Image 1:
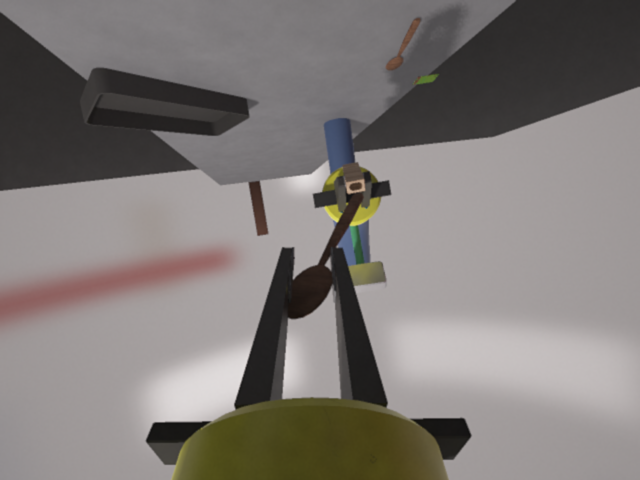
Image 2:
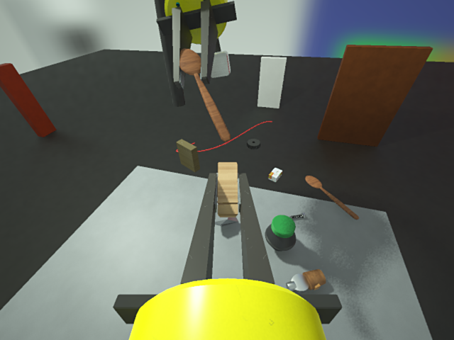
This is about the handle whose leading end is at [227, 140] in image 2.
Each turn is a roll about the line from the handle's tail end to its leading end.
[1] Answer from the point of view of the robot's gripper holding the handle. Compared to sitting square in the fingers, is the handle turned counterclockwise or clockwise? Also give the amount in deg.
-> Counterclockwise, 18°
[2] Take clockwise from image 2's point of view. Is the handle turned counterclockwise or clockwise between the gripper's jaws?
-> Clockwise
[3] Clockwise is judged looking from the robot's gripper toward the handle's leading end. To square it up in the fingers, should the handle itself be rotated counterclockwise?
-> No
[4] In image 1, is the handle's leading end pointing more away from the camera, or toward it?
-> Away
